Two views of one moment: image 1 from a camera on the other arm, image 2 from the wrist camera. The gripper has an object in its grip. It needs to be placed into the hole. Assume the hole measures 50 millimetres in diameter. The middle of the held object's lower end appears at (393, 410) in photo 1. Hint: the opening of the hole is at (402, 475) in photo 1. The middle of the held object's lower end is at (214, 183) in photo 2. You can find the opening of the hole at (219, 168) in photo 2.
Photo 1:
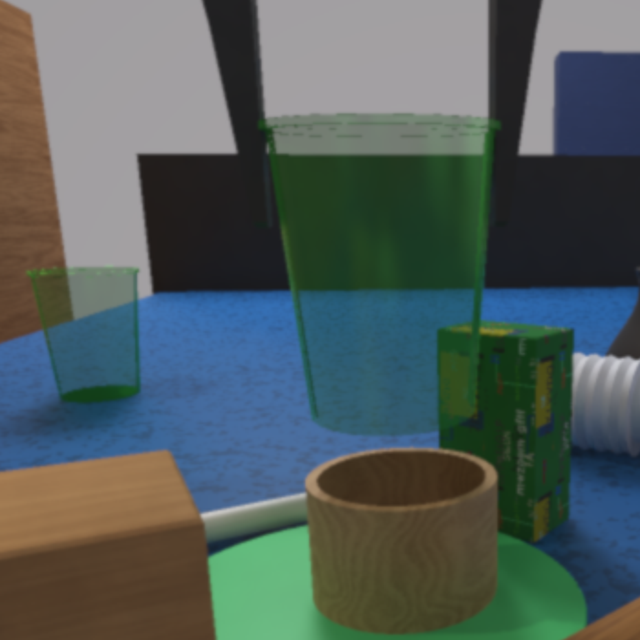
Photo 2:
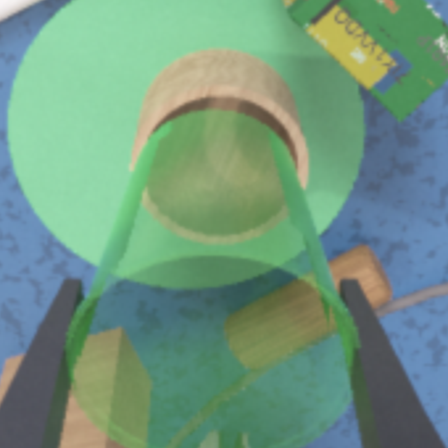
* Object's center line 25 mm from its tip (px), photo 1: (390, 327)
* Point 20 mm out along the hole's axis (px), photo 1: (400, 410)
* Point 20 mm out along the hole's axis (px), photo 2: (220, 199)
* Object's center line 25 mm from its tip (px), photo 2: (214, 230)
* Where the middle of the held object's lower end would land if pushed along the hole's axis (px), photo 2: (214, 155)
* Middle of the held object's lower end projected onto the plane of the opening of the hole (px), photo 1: (395, 470)
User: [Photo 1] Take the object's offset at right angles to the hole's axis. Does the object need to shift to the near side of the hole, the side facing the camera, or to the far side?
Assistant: near
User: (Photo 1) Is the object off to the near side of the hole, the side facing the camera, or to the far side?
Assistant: far
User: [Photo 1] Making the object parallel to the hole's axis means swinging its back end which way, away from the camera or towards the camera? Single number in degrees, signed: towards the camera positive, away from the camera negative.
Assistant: -2
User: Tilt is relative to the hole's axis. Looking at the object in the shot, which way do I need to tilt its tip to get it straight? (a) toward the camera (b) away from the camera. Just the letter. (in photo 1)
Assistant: a
